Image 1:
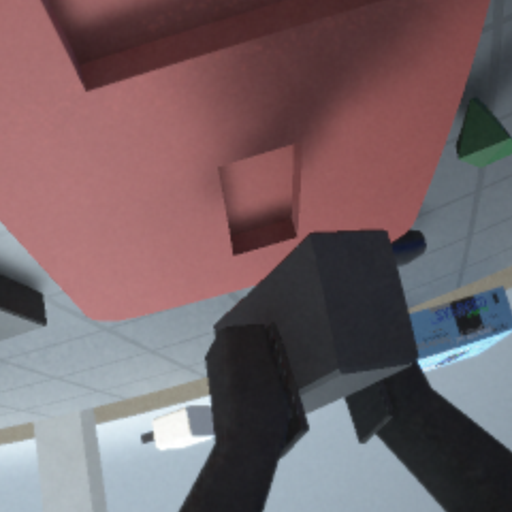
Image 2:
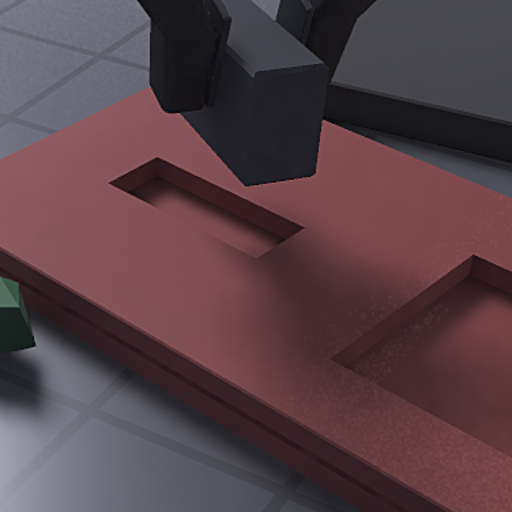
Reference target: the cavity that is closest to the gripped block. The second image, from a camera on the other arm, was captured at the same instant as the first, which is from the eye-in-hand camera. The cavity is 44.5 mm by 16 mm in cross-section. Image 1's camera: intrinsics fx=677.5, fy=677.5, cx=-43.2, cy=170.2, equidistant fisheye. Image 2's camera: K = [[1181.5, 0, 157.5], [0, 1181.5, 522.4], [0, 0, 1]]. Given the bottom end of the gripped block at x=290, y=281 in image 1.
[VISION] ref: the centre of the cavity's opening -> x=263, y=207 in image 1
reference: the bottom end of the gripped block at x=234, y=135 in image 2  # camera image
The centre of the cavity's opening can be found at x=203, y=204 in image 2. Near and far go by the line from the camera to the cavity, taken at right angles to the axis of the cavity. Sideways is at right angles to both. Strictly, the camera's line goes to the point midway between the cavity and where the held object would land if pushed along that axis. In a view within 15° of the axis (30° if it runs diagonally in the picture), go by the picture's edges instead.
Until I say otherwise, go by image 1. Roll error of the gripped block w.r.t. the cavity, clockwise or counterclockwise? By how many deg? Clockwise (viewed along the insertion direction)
Clockwise, 25°
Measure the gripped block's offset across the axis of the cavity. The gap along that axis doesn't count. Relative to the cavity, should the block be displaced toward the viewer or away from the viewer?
Away from the viewer
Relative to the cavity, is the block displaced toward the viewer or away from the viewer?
Toward the viewer
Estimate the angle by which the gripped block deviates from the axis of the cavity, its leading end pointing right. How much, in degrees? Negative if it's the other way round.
+4
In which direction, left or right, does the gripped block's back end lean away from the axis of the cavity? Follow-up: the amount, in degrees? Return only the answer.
Left, 4°
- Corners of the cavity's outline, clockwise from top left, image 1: x=217, y=167, x=302, y=141, x=297, y=237, x=233, y=256
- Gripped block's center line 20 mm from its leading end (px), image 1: x=310, y=388
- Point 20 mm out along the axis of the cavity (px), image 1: x=290, y=297
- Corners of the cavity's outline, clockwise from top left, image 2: x=107, y=183, x=157, y=156, x=305, y=227, x=256, y=258
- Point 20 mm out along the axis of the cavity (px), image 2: x=205, y=119
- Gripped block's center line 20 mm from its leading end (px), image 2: x=242, y=37
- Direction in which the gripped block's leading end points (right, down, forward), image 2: [-0.03, 0.73, 0.68]
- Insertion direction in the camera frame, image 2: [0.01, 0.69, 0.72]
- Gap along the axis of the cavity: 19.4 mm
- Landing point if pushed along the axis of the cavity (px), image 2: x=231, y=218
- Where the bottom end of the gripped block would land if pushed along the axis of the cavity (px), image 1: x=262, y=189
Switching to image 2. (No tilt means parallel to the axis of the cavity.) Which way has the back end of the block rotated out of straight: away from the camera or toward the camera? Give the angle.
Away from the camera, 3°
